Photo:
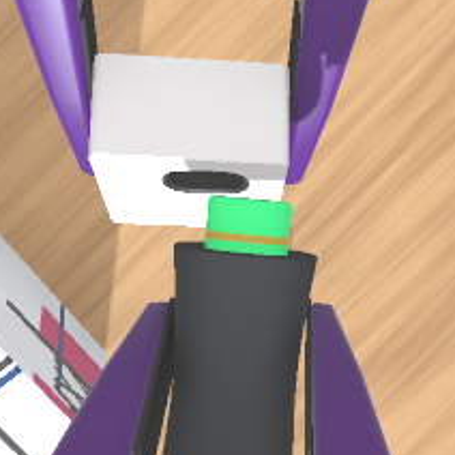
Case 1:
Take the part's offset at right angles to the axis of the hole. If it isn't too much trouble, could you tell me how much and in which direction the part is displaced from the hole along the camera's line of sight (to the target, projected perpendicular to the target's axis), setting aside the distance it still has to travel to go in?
22 mm toward the camera
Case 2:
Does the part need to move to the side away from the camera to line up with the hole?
Yes
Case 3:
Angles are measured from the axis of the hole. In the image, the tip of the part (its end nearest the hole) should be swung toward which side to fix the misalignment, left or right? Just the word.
left
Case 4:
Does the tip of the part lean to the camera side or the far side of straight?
It leans to the camera side, by 20°.
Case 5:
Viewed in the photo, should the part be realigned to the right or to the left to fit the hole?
Left
